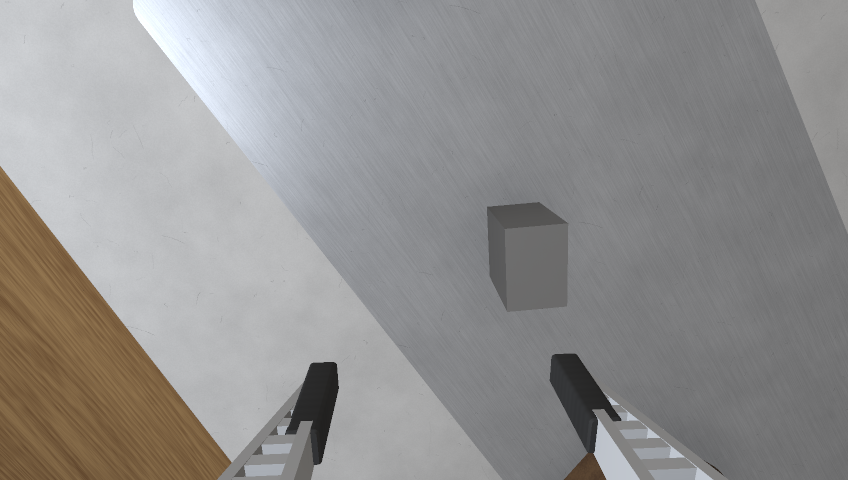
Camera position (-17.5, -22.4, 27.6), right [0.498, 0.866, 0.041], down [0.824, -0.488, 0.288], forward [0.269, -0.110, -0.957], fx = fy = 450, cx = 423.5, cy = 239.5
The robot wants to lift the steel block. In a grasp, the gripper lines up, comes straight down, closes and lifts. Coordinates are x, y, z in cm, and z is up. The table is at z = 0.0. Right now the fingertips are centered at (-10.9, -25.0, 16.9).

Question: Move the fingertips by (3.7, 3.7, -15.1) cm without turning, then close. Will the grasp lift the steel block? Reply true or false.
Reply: true
